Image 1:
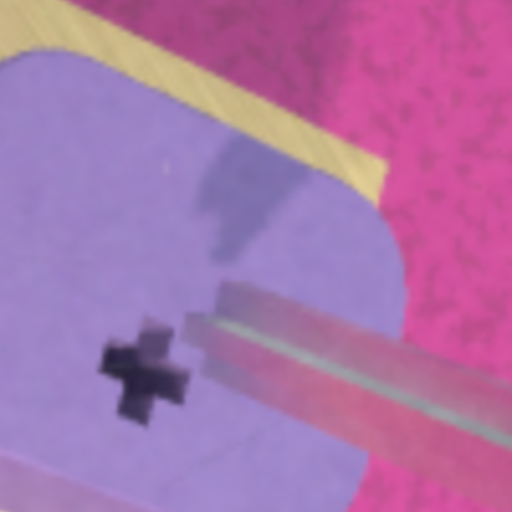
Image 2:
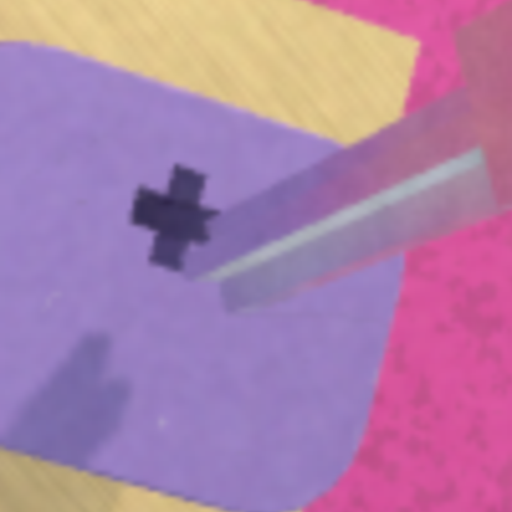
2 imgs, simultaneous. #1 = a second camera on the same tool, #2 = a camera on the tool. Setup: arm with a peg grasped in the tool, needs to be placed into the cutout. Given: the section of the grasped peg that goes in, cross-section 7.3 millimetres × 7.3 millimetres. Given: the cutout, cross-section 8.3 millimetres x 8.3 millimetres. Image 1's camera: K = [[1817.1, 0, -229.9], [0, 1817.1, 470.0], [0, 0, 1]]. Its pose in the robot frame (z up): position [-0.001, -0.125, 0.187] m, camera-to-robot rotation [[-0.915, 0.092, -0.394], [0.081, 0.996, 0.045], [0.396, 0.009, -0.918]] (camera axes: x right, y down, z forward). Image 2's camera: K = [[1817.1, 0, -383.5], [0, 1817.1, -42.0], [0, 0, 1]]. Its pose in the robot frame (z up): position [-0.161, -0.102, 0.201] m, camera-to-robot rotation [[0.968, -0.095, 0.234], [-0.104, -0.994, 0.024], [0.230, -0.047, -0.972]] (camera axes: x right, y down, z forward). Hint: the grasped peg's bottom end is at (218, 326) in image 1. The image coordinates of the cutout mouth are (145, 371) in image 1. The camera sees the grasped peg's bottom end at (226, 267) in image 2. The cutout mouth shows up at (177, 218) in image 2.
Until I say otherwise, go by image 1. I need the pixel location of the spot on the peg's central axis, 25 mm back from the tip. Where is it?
(471, 432)
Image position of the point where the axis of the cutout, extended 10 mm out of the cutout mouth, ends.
(225, 365)
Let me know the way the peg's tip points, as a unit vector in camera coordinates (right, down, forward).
[-0.43, -0.33, 0.84]
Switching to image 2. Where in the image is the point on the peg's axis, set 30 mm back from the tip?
(451, 163)
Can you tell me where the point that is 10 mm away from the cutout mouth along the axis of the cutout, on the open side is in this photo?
(248, 230)
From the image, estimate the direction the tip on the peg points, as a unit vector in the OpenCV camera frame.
[-0.15, 0.37, 0.92]
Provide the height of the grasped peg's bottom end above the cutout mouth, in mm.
8 mm
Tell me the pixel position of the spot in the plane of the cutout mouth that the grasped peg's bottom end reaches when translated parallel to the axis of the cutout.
(170, 255)
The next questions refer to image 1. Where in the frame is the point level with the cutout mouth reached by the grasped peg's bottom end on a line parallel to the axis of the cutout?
(154, 333)
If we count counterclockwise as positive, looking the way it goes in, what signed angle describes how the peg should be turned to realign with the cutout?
-18°
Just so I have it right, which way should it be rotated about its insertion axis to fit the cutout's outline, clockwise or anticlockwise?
Clockwise
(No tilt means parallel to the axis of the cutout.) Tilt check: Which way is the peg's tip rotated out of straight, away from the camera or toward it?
The tip is rotated 2° toward the camera.
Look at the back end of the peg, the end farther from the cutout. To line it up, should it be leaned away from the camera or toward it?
Toward it
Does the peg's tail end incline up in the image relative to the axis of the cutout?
no
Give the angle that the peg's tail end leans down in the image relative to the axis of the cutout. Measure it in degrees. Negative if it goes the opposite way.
19
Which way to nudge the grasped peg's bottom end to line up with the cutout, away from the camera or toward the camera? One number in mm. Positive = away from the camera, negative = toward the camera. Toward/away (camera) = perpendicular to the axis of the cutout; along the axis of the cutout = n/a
-1
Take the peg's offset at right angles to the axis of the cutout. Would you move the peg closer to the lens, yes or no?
Yes
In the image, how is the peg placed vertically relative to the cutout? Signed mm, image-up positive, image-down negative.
+3 mm
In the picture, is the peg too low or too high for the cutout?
It's too high in the picture.
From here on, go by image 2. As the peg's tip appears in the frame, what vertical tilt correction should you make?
Tip tilted up
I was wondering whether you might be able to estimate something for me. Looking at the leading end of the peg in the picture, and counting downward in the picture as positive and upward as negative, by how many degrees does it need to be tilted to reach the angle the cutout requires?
-18°
